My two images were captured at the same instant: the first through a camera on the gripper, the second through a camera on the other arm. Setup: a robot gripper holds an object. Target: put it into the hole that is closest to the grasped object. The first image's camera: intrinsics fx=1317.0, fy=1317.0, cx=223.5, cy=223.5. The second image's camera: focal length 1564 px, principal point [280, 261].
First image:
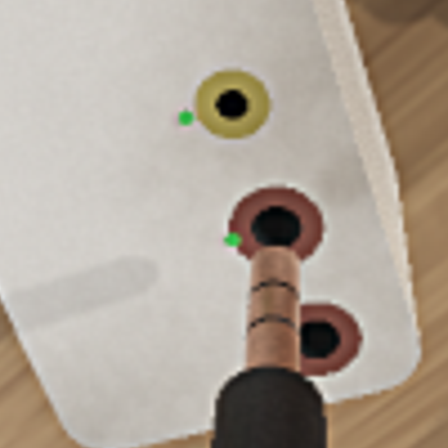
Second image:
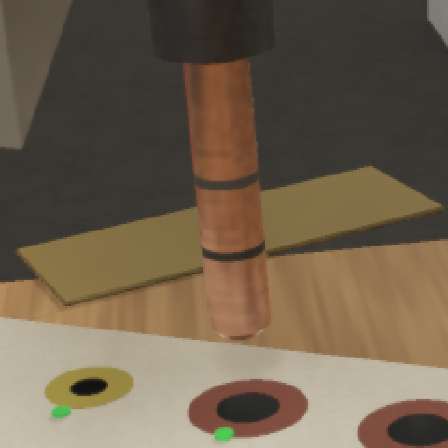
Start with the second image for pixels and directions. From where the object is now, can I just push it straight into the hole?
Yes. It's lined up and straight, so guide it straight in.

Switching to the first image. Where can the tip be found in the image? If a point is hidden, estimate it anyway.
[275, 263]

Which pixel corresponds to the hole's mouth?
[276, 227]

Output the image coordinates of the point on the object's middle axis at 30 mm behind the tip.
[270, 410]

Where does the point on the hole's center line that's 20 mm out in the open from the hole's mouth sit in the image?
[274, 311]

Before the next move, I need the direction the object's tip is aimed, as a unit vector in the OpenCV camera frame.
[0.05, -0.50, 0.86]

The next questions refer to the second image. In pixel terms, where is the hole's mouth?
[247, 407]

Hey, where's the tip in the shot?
[240, 330]

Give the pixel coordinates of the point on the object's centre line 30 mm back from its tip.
[214, 45]

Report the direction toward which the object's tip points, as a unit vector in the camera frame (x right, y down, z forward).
[0.07, 0.92, 0.39]

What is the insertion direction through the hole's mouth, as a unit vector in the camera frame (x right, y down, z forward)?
[0.07, 0.92, 0.39]

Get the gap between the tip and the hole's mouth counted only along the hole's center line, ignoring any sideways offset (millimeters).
9.0 mm

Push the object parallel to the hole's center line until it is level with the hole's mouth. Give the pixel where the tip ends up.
[247, 407]

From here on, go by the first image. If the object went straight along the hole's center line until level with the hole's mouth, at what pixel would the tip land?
[276, 227]
